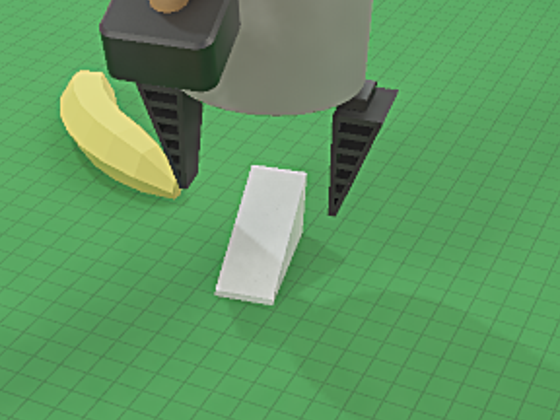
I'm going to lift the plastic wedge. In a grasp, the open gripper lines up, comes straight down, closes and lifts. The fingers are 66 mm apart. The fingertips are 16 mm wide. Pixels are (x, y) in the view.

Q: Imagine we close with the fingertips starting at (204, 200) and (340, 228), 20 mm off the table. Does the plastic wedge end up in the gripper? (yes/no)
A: yes
